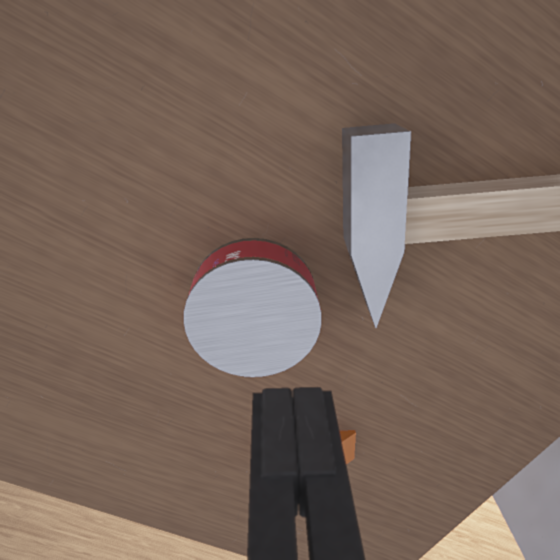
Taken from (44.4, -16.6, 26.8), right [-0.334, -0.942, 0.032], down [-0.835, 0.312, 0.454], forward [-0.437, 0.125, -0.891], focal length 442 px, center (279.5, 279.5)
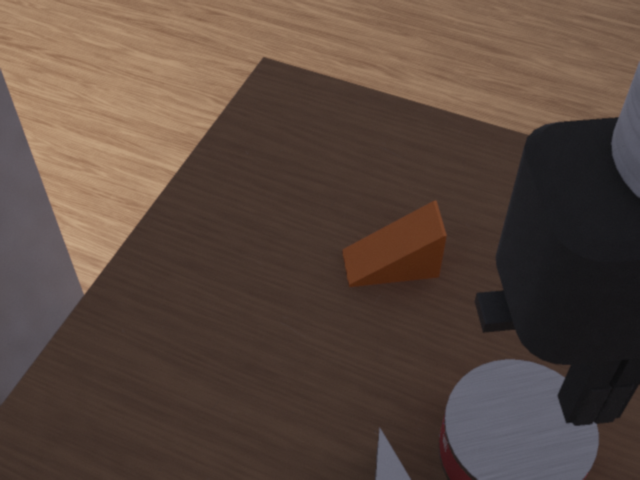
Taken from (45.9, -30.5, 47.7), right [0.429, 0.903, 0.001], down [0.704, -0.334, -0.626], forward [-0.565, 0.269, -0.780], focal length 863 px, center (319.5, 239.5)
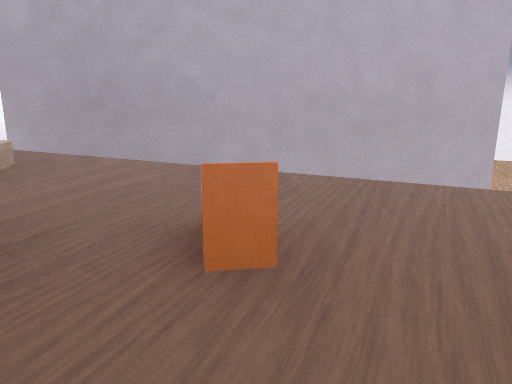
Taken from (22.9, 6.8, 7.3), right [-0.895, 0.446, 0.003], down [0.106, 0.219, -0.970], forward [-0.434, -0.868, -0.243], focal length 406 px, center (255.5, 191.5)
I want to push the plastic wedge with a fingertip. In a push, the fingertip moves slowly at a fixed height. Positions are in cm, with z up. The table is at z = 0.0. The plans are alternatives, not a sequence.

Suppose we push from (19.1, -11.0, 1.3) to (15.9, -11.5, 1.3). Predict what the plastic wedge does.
It slides, and turns clockwise by about 30° (seen from above).

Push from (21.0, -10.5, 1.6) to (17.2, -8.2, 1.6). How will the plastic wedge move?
It slides, and turns counterclockwise by about 20° (seen from above).

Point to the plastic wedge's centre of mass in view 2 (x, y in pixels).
(404, 249)

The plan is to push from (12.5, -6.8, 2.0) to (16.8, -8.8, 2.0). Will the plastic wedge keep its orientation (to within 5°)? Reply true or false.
false

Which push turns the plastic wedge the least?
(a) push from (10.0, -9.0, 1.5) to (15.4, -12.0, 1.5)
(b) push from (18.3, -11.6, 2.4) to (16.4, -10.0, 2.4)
(b)
